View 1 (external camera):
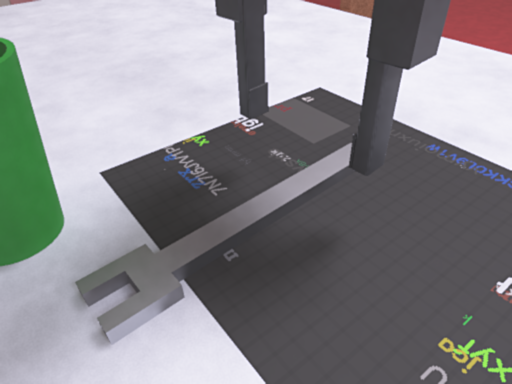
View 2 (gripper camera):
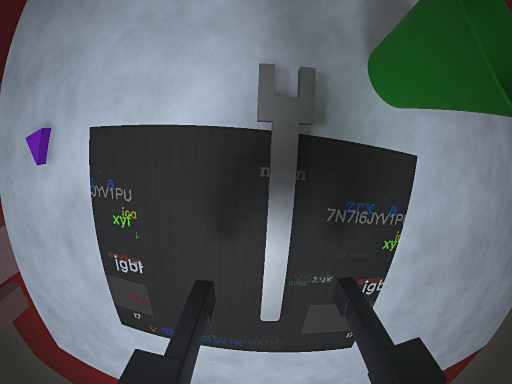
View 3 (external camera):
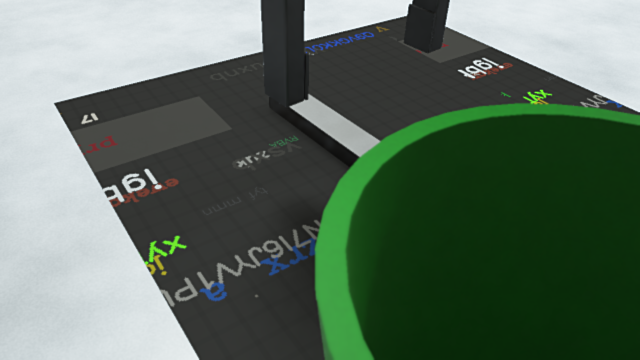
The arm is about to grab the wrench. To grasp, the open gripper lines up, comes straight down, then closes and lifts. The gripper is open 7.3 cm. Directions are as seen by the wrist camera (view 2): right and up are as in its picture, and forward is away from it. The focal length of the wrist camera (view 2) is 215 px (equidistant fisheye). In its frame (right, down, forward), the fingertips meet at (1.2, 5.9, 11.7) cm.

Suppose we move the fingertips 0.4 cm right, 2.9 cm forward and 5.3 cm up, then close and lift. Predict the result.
It's held firmly, and lifts cleanly.

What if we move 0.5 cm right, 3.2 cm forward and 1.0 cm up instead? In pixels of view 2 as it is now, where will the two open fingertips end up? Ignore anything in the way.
(229, 259) and (328, 258)

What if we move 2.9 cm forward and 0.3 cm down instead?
(222, 277) and (321, 275)

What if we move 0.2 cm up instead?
(213, 288) and (334, 285)

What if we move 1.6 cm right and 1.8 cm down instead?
(242, 316) and (353, 309)
